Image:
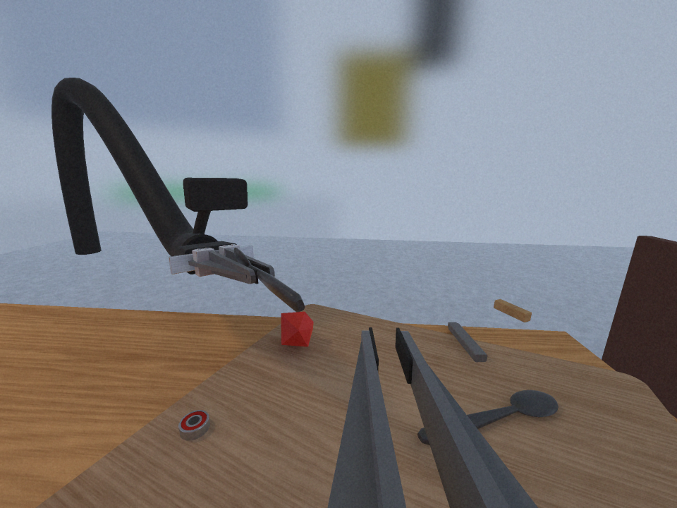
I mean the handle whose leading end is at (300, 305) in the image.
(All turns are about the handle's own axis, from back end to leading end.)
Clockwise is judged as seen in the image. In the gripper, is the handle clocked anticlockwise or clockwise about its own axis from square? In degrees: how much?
20° anticlockwise

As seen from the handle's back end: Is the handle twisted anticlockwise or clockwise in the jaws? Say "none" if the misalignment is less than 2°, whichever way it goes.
clockwise
